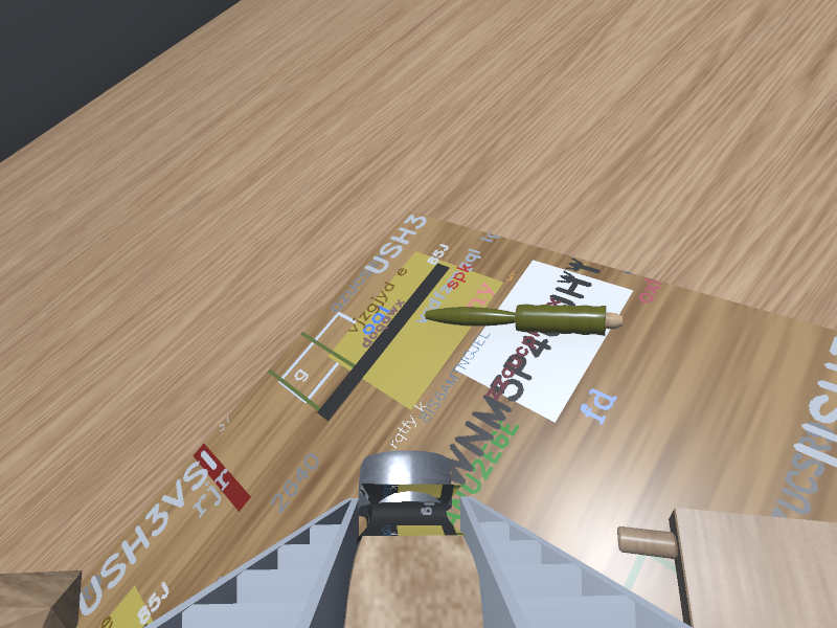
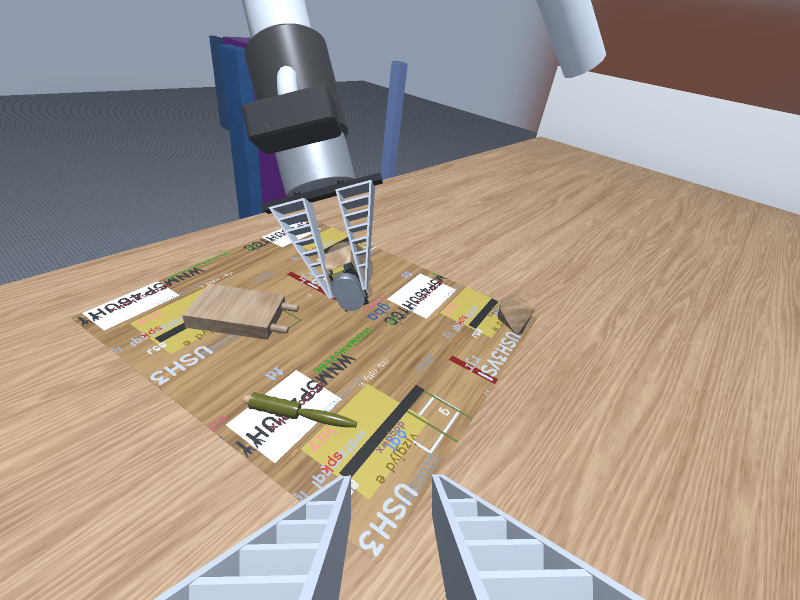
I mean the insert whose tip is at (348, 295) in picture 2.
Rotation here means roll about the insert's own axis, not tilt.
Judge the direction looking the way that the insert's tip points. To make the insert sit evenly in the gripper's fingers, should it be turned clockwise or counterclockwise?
counterclockwise

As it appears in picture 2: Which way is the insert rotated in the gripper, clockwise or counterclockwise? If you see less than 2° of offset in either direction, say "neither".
counterclockwise

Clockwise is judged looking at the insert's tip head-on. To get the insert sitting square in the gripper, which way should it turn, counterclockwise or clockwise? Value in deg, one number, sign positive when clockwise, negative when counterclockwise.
+7
